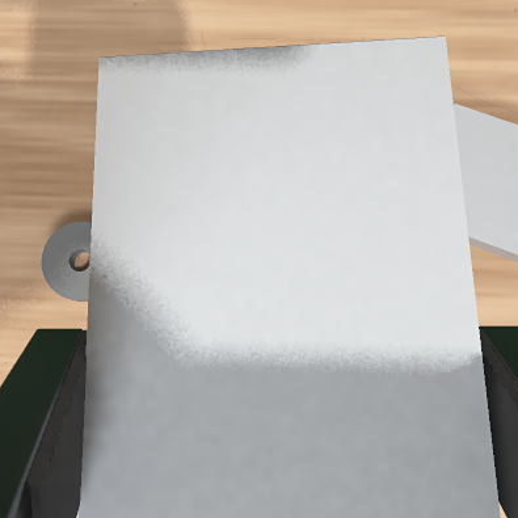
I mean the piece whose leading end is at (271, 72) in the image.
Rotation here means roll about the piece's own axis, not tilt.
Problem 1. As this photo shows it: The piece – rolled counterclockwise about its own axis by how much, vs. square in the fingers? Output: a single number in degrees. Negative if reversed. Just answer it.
5
